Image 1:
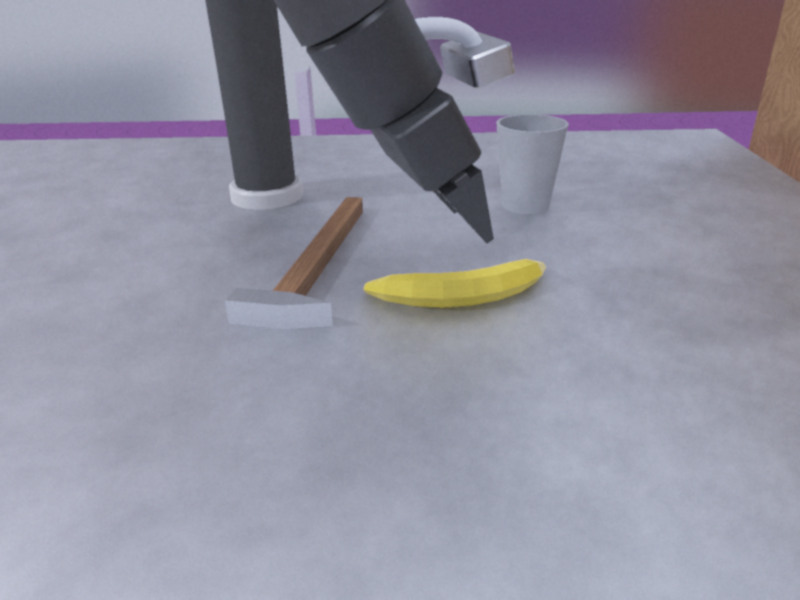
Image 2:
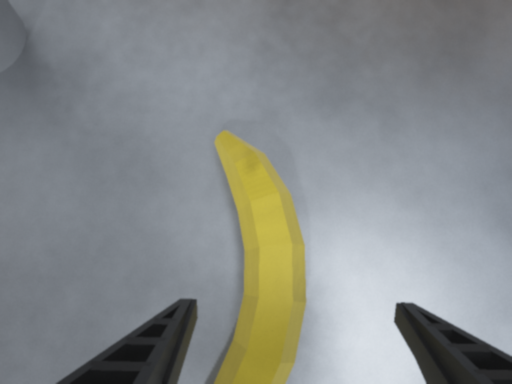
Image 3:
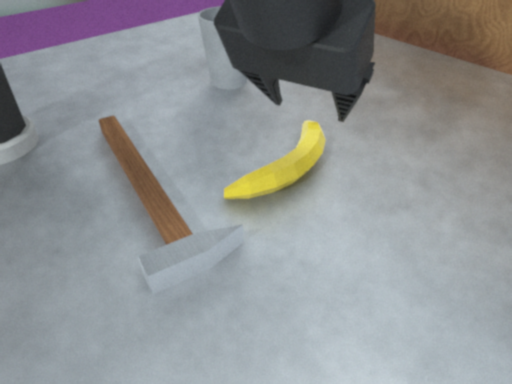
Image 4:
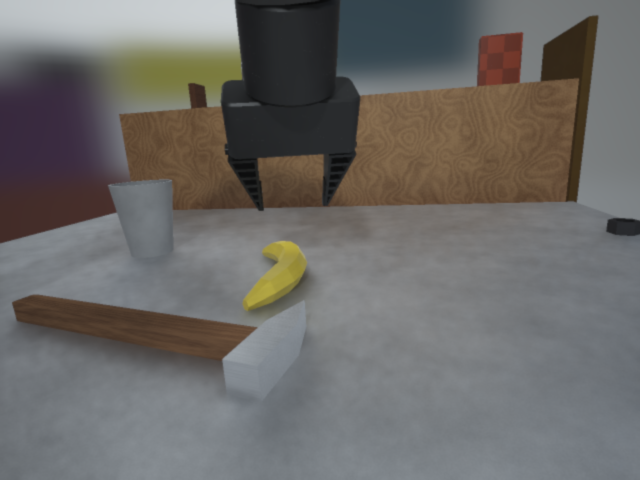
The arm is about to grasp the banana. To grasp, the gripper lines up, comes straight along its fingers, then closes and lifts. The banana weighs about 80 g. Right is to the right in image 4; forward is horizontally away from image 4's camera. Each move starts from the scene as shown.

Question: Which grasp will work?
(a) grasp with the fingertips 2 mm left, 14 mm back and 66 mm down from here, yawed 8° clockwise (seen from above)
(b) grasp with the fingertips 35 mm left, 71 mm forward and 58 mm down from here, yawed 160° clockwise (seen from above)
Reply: (a)

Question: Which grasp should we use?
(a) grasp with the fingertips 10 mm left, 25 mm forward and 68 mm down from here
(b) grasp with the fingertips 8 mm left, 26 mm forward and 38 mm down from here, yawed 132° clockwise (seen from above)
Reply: (a)

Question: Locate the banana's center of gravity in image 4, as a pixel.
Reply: [284, 264]

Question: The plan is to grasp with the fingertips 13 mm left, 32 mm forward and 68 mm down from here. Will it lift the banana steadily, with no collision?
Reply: Yes

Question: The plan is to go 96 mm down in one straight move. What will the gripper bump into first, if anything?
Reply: The table

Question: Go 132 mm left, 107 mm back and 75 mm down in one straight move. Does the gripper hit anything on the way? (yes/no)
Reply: yes

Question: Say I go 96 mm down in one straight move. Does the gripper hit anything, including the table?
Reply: Yes
